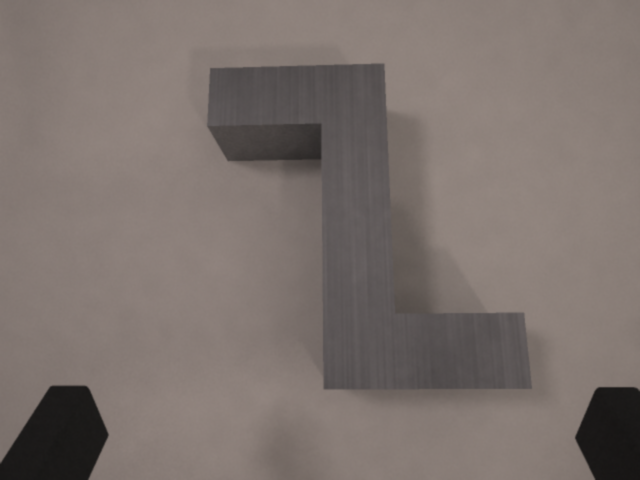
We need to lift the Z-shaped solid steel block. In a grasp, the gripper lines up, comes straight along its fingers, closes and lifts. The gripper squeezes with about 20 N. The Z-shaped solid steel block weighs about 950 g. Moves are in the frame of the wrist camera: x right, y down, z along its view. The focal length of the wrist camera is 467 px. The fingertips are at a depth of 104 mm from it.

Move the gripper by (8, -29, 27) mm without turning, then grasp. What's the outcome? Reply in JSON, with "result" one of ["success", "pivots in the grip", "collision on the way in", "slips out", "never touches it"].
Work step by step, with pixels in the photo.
Open fingertips: (173, 275) and (556, 273)
Their height above the table: 43 mm
Way in: clear.
Between the pads: nothing. They close 10 mm to the side of it.
Answer: {"result": "never touches it"}
